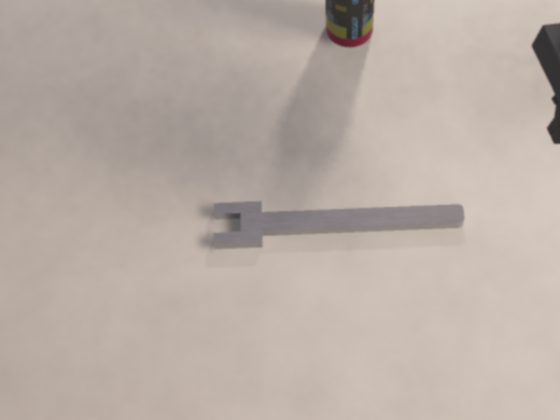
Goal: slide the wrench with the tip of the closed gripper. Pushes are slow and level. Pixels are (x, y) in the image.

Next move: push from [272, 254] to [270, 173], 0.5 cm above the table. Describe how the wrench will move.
It slides, and turns clockwise by about 35° (seen from above).
